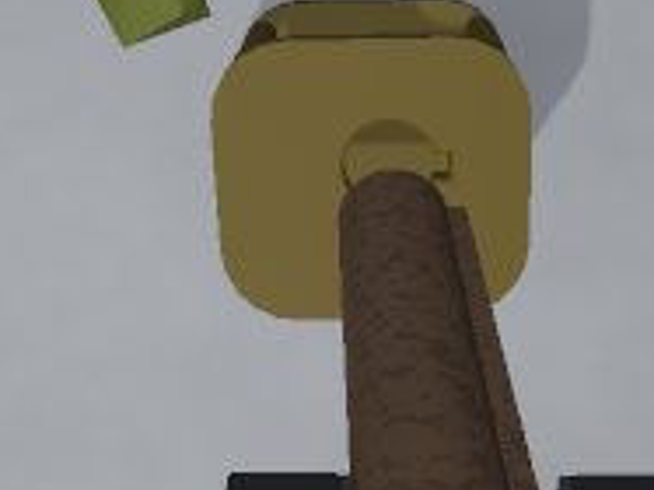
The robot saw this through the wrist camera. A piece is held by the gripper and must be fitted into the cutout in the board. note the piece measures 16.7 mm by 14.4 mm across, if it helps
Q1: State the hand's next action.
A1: Swing the piece's back end 2° left and 7° up in the image, pivoting on its tip. Move the piece 4.0 mm down in the image. Then guide it straight in.
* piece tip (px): (393, 220)
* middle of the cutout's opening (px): (389, 167)
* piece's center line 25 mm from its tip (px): (405, 311)
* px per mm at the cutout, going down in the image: 6.1
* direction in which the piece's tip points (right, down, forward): [-0.06, -0.50, 0.86]
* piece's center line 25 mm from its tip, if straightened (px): (395, 285)
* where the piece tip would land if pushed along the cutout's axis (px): (389, 143)
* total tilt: 8°
